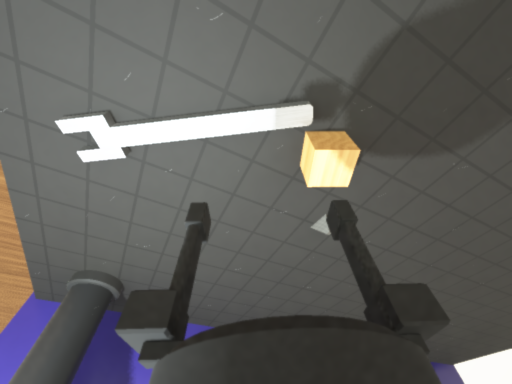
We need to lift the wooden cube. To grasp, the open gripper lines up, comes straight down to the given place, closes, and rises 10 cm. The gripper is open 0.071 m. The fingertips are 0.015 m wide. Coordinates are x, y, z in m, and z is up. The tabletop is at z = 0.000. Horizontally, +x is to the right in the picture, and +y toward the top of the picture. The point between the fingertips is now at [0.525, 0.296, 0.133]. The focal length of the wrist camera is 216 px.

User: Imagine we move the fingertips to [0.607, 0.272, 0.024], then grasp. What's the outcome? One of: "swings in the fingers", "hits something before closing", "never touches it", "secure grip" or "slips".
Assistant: secure grip
